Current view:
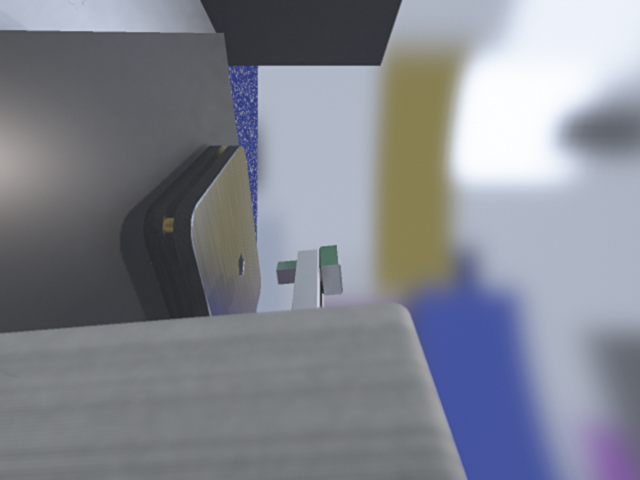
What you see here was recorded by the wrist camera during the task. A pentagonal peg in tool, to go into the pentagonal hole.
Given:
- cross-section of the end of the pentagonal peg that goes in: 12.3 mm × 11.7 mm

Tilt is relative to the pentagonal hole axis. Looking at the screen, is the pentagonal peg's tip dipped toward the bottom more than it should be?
Yes
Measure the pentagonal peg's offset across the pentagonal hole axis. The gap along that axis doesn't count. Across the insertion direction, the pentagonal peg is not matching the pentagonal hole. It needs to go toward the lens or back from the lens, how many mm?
Back from the lens, 5 mm.
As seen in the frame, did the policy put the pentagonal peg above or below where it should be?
Below
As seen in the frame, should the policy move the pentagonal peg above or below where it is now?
Above
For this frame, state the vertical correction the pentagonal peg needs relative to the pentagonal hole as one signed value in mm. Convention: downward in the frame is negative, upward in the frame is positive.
+5 mm
